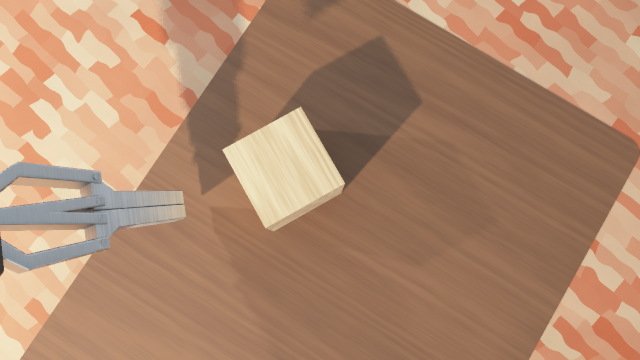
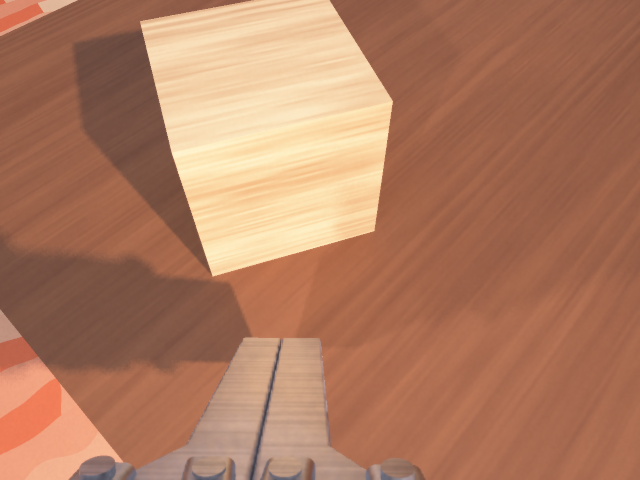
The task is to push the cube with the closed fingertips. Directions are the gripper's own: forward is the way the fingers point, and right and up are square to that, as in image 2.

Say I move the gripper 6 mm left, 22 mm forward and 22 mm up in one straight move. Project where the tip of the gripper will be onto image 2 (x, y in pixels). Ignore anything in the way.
(266, 265)

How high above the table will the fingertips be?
25 mm

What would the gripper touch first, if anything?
Nothing

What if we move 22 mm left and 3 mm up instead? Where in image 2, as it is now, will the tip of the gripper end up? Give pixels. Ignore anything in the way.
(193, 363)

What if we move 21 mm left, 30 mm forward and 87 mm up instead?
(211, 27)

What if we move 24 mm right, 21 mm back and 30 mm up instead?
(395, 278)

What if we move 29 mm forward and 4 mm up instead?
(289, 318)
